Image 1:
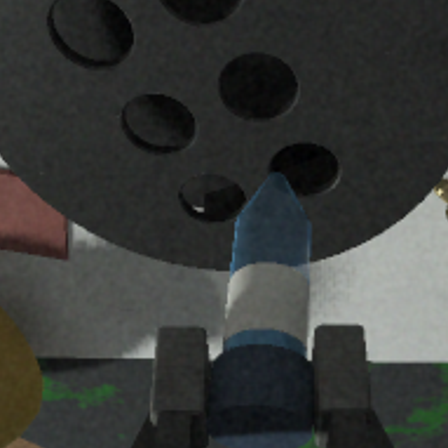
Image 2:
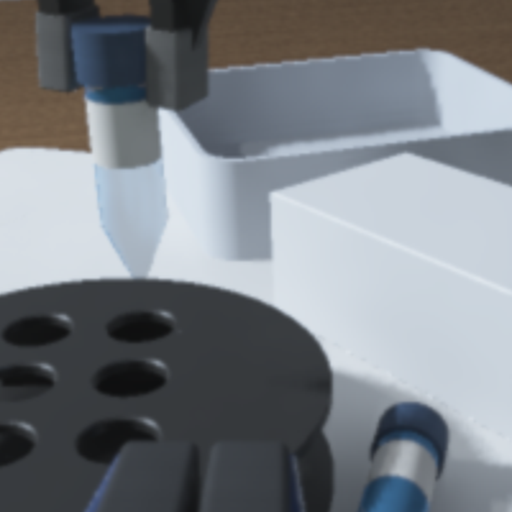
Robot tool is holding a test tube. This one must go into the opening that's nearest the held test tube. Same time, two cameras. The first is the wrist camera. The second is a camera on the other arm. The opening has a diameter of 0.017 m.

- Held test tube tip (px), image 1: (276, 179)
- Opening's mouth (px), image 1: (258, 89)
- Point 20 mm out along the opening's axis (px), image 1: (253, 152)
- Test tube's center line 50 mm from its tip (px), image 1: (261, 402)
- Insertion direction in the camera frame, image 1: [0.05, -0.84, 0.55]
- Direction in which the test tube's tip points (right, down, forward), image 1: [0.06, -0.84, 0.53]
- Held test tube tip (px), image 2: (139, 275)
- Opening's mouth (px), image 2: (130, 377)
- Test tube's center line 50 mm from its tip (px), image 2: (117, 48)
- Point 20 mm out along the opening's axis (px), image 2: (123, 298)
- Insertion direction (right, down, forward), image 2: [0.03, 0.93, 0.38]
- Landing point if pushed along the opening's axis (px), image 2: (148, 382)
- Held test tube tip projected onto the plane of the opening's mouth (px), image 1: (282, 92)

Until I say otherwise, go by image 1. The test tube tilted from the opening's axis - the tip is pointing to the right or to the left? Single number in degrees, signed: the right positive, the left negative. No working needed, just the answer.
0

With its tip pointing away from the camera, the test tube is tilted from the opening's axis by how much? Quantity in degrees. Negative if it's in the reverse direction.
-1

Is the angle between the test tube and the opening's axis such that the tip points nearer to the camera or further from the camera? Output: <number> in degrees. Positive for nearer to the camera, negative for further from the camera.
1

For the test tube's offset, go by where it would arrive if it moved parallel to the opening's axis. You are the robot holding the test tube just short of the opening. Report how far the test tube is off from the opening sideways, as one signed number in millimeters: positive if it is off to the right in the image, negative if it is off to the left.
+5 mm
